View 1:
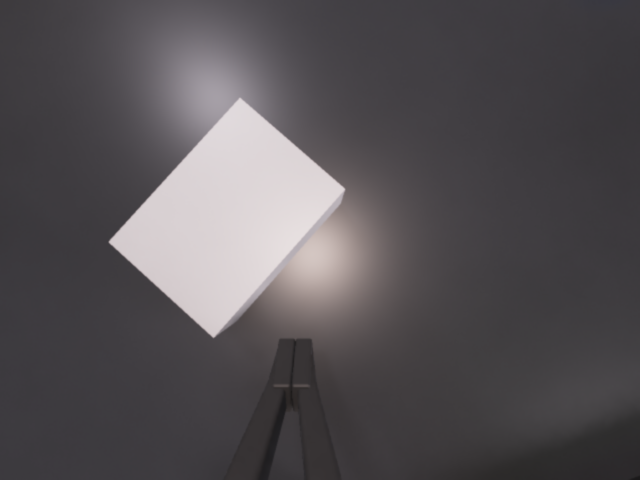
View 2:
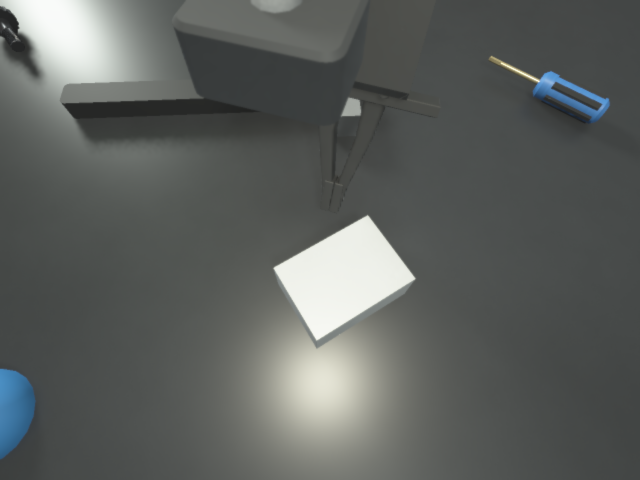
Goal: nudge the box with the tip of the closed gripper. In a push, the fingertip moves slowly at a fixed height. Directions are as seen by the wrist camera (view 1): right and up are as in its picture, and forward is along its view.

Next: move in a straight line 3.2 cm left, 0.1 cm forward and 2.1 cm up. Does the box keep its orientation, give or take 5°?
No.

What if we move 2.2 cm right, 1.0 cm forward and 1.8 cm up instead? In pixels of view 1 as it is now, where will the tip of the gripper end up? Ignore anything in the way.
(353, 297)
